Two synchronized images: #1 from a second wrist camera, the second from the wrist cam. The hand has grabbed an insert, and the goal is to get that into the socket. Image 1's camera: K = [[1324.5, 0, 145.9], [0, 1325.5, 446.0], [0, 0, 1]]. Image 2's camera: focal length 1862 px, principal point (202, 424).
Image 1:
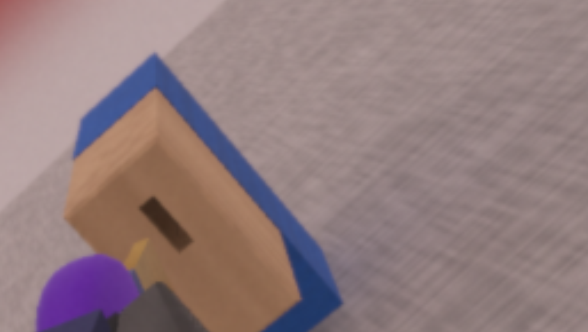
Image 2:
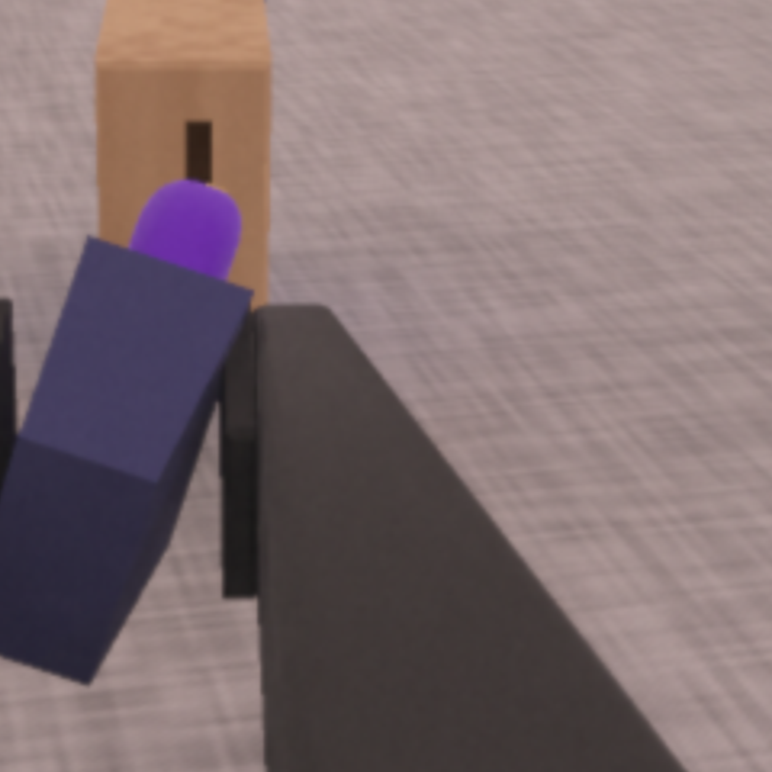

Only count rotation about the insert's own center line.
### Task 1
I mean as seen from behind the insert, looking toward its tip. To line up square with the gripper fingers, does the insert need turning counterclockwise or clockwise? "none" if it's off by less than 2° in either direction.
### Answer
Counterclockwise
